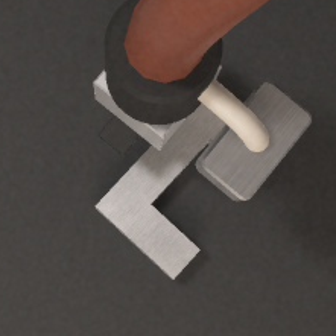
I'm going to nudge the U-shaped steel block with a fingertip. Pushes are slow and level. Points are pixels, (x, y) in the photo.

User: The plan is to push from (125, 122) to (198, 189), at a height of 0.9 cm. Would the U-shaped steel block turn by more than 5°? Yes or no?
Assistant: No
